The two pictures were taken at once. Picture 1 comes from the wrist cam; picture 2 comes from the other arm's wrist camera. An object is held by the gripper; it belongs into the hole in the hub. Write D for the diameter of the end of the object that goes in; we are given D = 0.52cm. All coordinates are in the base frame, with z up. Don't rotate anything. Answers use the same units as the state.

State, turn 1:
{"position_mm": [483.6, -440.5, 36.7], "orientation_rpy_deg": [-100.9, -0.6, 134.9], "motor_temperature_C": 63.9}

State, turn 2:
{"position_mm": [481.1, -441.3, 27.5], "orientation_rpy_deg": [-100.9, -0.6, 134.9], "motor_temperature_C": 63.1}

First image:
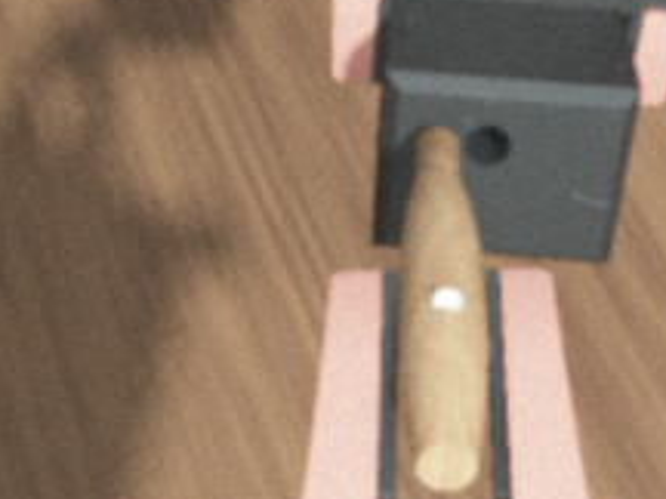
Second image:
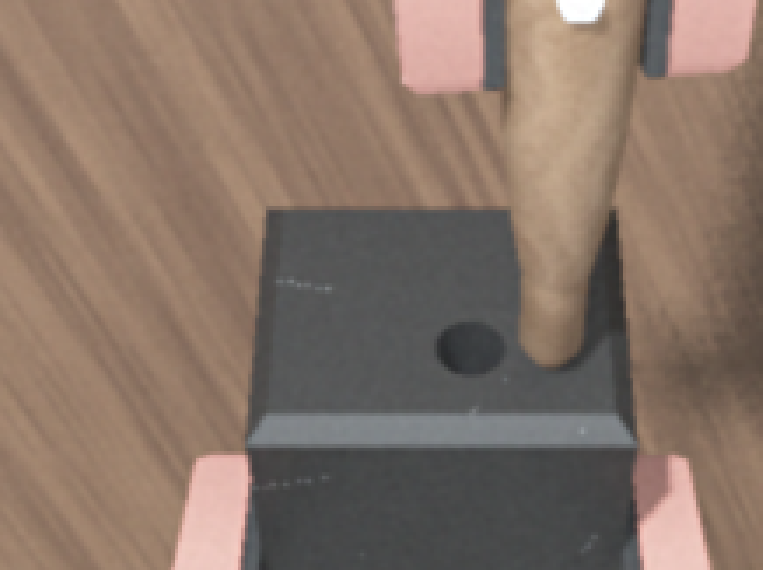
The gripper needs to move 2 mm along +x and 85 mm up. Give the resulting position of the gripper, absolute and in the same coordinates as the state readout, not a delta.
[483.1, -441.3, 112.5]
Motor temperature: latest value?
63.1 C
